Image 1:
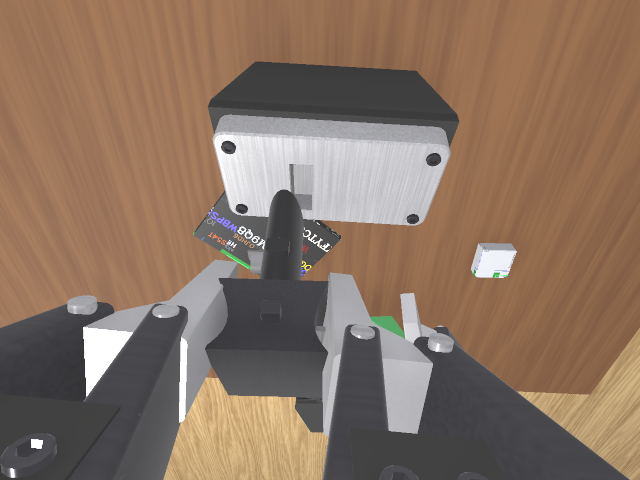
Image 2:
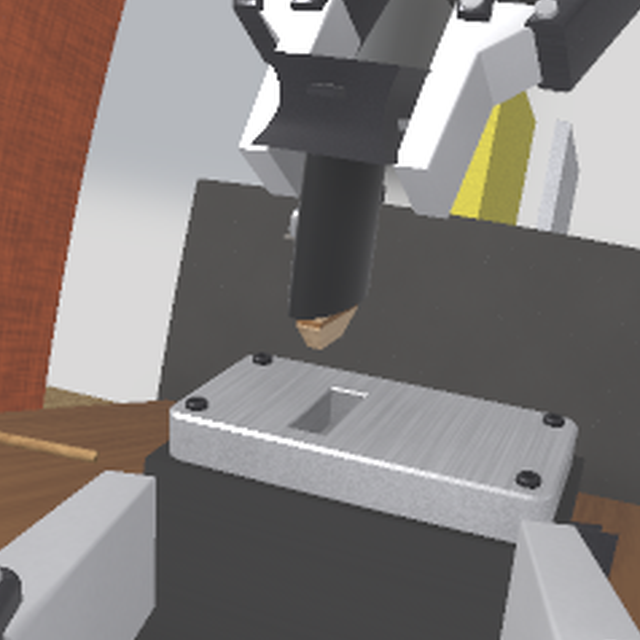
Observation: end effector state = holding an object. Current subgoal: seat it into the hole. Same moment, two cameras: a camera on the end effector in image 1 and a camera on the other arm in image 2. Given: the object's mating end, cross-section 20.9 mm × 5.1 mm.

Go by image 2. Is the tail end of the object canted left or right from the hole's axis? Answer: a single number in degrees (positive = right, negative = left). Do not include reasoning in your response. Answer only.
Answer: 2

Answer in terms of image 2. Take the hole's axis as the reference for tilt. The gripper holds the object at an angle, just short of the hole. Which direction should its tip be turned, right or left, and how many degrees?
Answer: Right, 2 degrees

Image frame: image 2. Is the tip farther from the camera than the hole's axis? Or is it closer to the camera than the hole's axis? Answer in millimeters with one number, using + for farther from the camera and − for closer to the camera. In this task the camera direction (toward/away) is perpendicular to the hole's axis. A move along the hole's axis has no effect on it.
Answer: 4.9

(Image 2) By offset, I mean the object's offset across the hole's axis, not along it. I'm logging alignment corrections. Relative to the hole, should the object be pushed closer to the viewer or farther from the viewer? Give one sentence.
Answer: It should be pushed closer to the viewer.

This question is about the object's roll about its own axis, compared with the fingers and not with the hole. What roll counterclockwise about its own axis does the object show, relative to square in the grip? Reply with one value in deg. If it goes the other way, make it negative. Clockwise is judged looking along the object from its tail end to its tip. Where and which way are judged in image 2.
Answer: 4

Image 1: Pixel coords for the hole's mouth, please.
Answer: (301, 189)

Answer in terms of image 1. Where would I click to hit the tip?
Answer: (288, 208)

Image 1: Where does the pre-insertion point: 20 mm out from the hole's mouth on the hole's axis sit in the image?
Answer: (296, 230)

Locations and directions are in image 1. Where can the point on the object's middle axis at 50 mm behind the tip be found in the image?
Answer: (274, 344)

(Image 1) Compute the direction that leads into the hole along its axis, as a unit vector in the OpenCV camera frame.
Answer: [0.05, -0.80, 0.60]

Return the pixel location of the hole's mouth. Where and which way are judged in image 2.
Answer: (328, 409)

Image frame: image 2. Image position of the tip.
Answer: (325, 341)

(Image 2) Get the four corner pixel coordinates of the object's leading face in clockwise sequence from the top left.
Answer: (308, 346), (329, 332), (341, 335), (320, 349)

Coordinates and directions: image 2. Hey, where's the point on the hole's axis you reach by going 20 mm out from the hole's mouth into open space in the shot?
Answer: (335, 319)

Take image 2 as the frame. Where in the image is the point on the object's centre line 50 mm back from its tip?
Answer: (356, 102)

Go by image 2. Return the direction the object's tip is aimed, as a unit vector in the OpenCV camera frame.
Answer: [-0.15, 0.91, 0.39]

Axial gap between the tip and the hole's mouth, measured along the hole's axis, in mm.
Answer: 13.5 mm

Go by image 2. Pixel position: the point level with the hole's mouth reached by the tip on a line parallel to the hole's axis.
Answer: (321, 400)

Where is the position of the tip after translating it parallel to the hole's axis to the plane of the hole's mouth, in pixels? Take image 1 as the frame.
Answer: (292, 181)

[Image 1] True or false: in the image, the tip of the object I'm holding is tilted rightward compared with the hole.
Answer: False
